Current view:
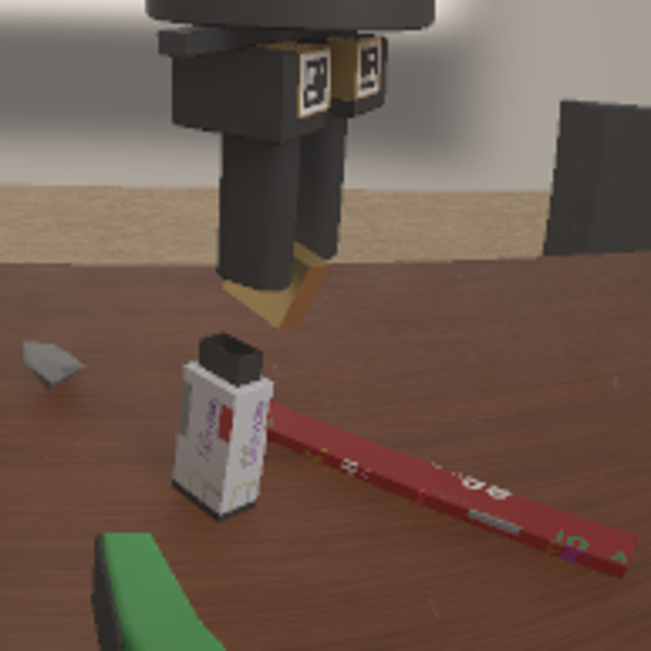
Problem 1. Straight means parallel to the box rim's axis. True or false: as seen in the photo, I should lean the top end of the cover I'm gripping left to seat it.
True

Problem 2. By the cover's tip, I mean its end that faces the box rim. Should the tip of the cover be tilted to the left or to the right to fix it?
The tip should be tilted to the right.

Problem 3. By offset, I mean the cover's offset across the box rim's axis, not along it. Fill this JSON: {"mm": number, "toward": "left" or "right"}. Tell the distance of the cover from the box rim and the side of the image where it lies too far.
{"mm": 7.9, "toward": "right"}

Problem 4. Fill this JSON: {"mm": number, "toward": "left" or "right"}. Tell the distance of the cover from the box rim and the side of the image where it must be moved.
{"mm": 7.9, "toward": "left"}

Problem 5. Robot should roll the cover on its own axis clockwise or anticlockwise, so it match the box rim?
clockwise

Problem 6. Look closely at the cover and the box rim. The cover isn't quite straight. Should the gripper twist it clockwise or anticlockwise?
clockwise

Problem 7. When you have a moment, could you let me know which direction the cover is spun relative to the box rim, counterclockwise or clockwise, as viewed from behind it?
Counterclockwise
